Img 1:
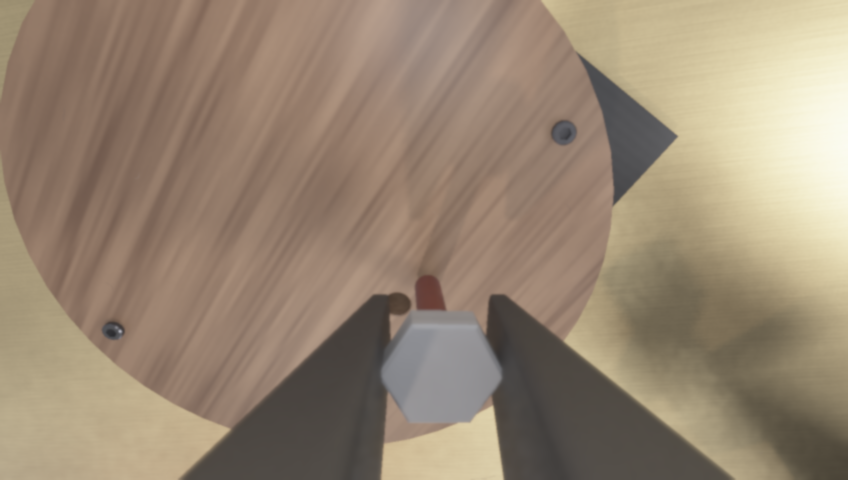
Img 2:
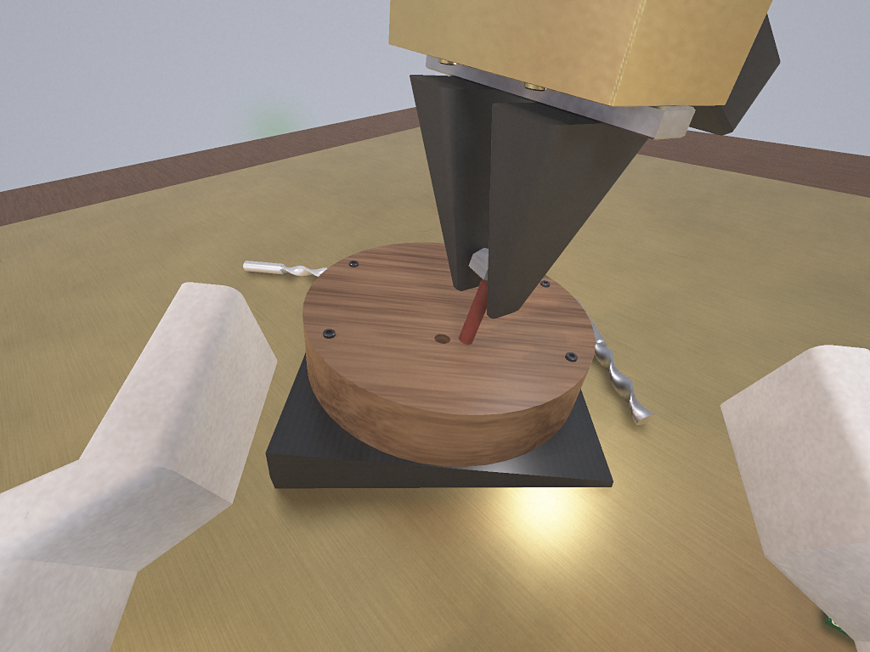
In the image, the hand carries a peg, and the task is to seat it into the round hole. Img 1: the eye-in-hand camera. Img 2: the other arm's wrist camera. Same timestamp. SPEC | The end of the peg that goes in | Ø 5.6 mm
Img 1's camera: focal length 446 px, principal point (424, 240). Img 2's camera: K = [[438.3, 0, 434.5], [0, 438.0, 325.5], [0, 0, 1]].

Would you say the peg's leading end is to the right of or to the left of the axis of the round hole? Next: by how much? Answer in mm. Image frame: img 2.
right, 8.8 mm
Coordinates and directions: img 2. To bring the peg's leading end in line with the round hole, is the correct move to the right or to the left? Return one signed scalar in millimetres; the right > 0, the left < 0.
-8.8
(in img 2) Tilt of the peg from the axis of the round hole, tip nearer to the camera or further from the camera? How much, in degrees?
nearer, 4.8°
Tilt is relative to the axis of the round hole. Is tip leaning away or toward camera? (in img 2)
toward
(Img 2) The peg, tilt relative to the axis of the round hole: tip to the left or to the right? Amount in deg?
left, 9.8°
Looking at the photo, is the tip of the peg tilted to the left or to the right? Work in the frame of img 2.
To the left.
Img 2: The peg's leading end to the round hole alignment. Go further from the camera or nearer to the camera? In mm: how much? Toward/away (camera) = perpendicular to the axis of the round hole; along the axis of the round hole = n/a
further, 1.3 mm
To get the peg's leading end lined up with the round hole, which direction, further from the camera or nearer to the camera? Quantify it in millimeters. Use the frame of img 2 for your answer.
further, 1.3 mm
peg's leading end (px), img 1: (427, 287)
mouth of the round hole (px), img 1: (397, 304)
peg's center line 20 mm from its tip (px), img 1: (434, 329)
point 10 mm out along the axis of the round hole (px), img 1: (394, 332)
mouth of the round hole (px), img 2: (442, 338)
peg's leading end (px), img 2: (465, 340)
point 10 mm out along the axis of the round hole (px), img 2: (445, 317)
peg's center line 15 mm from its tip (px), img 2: (478, 307)
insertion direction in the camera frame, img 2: [-0.11, 0.80, 0.59]
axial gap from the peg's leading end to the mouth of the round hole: 2.1 mm
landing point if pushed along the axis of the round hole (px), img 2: (464, 344)
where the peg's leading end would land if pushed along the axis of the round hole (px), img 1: (427, 282)
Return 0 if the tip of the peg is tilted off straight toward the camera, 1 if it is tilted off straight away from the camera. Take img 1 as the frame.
1
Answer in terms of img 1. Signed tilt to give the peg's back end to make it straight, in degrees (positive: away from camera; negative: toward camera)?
+10.6°
